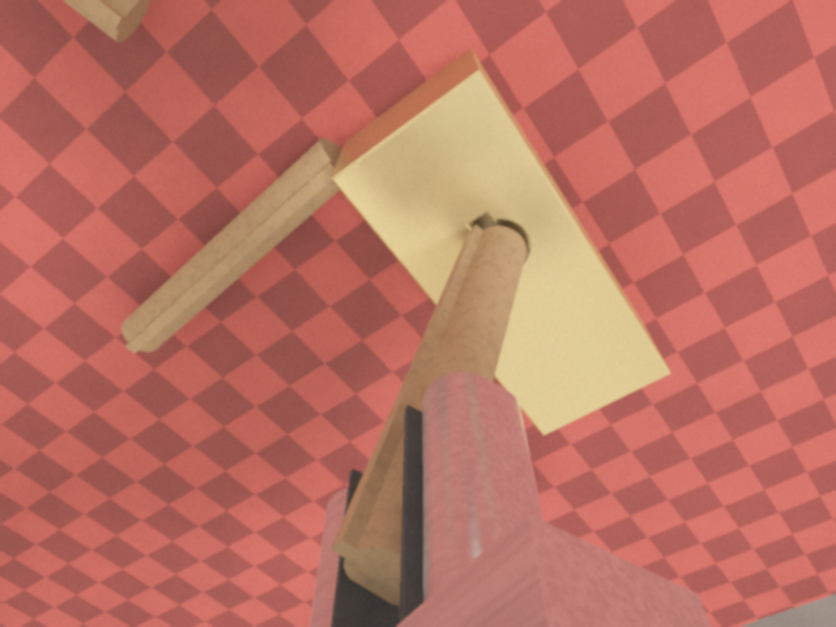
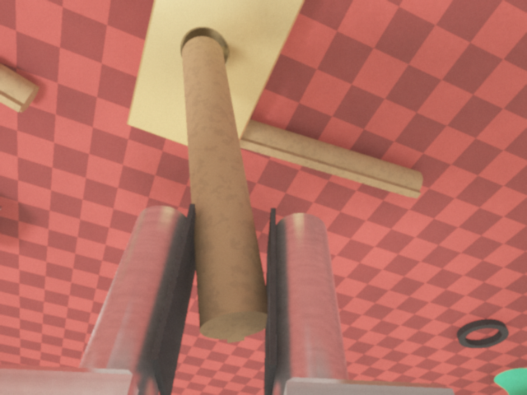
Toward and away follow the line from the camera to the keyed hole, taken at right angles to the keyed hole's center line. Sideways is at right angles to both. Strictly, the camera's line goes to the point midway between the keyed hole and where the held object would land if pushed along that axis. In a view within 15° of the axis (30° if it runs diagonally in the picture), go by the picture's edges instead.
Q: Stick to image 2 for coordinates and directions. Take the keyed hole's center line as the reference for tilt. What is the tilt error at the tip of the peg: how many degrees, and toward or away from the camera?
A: 5° toward the camera
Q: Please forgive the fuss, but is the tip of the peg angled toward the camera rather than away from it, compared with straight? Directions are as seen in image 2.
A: Yes
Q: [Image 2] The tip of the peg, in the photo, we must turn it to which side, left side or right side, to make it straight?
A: right
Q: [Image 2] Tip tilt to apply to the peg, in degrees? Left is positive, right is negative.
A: -15°
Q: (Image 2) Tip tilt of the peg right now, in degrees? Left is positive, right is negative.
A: +15°
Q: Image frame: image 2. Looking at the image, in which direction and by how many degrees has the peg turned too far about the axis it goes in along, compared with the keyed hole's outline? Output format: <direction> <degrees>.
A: counterclockwise 20
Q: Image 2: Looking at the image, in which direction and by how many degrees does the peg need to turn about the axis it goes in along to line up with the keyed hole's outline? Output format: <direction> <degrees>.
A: clockwise 20
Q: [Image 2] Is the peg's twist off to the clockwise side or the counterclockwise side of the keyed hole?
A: counterclockwise
